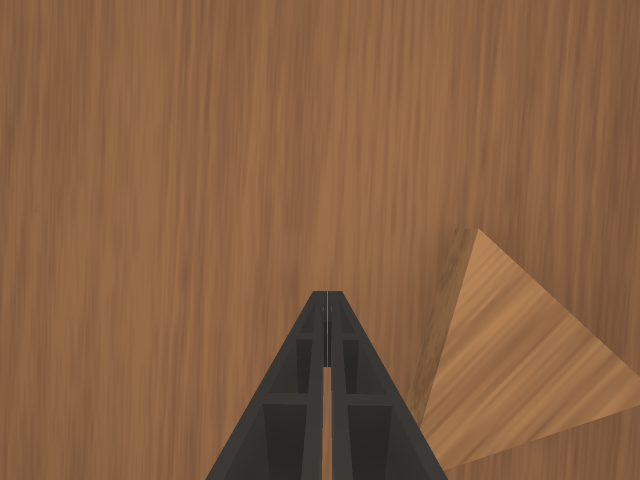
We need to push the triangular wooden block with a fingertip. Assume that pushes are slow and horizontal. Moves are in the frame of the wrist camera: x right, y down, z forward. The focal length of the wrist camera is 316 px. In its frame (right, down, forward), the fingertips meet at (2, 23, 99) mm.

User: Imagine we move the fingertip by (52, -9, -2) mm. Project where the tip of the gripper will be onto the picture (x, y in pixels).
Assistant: (494, 285)

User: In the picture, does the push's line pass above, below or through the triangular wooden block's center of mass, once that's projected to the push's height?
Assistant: Above it

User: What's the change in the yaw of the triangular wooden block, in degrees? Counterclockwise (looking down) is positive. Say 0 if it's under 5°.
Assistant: -27
